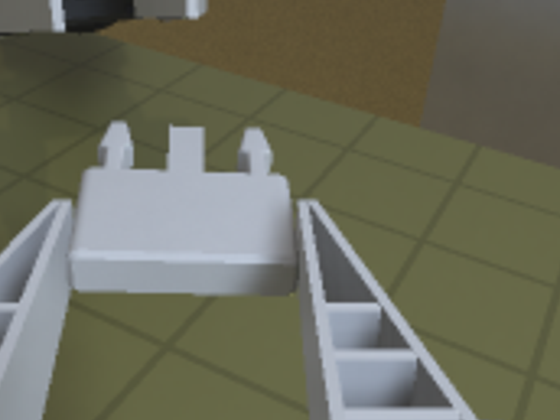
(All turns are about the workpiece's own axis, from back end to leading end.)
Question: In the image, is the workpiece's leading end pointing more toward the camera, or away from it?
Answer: Away

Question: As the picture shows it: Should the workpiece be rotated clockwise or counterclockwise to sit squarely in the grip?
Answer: Counterclockwise
